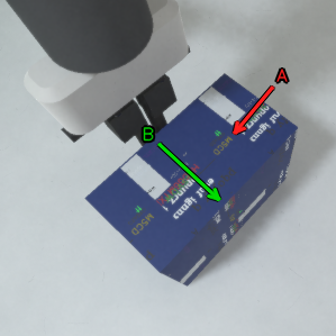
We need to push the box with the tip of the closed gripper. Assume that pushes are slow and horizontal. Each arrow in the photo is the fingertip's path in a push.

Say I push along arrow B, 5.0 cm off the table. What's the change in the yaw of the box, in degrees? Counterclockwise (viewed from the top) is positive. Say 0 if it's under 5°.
0
